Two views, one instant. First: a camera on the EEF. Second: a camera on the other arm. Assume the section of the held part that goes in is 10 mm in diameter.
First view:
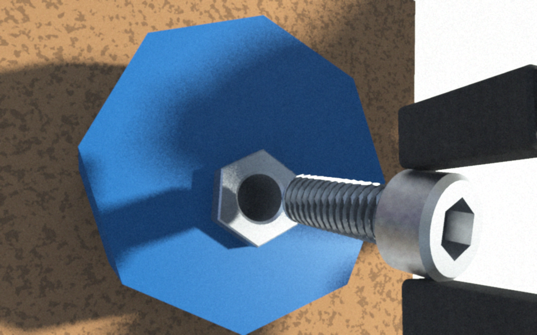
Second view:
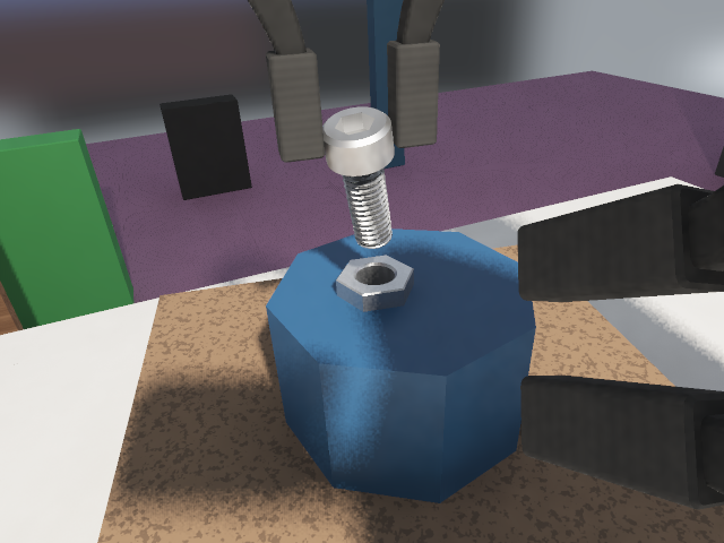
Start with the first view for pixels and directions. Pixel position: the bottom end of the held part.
(300,198)
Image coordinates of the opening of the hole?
(261,197)
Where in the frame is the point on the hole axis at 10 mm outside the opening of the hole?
(280,195)
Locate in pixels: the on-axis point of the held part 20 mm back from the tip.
(380,214)
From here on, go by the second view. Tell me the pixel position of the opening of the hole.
(375,273)
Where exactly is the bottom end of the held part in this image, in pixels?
(373,236)
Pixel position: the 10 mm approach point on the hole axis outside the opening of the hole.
(374,241)
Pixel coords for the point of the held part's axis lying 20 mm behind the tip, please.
(363,174)
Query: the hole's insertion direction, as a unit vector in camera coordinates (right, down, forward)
[0.05, 0.86, 0.52]
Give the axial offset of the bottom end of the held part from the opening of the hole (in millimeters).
13.1
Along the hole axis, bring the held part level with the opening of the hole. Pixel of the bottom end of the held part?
(375,279)
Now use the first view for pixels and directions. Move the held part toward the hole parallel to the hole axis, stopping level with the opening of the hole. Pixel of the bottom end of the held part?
(273,200)
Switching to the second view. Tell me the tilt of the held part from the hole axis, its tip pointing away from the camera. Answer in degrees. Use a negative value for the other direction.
15
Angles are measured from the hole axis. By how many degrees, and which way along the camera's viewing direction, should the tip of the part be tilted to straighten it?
15° toward the camera
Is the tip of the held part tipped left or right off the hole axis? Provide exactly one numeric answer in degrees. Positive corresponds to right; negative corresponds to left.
5
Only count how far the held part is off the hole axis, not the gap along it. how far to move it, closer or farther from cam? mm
farther, 3.1 mm
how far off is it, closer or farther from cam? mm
closer, 3.1 mm
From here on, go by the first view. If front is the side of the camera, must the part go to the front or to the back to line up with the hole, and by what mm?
To the front, 2.9 mm.
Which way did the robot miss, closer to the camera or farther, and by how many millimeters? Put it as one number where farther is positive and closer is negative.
+2.9 mm
